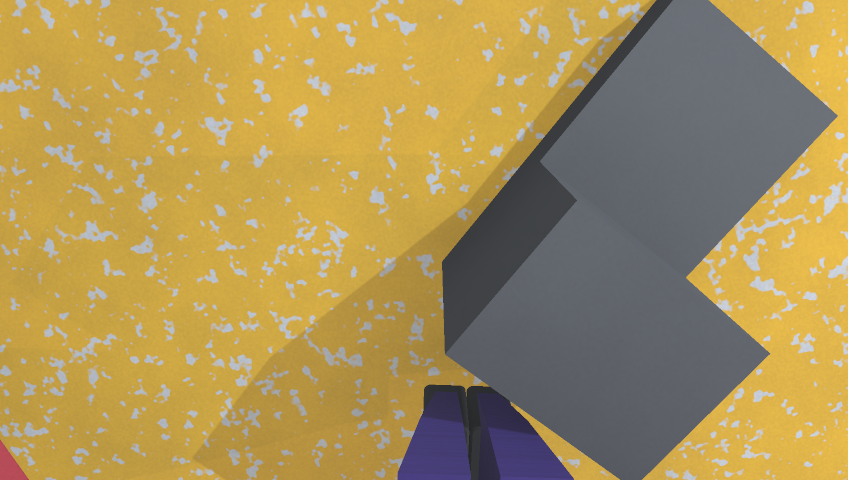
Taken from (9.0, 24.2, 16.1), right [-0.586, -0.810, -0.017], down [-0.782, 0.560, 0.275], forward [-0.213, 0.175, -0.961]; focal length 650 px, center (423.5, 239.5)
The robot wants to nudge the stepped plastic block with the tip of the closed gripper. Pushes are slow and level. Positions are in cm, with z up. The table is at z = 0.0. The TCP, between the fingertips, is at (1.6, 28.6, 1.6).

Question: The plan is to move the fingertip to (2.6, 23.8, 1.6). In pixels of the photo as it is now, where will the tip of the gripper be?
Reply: (609, 276)

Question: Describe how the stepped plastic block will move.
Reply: It slides, and turns counterclockwise by about 20° (seen from above).
